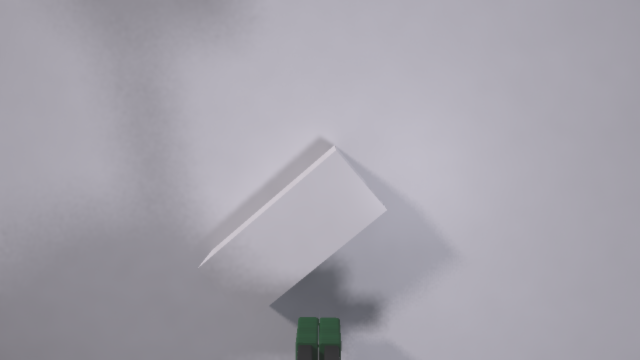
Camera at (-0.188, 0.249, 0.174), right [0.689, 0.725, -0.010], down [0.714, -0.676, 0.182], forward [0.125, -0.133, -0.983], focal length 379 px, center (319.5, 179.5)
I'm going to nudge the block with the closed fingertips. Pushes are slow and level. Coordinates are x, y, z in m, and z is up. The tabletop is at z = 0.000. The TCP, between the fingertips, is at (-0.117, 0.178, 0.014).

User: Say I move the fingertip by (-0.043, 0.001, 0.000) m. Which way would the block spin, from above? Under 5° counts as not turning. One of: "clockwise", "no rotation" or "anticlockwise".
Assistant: clockwise
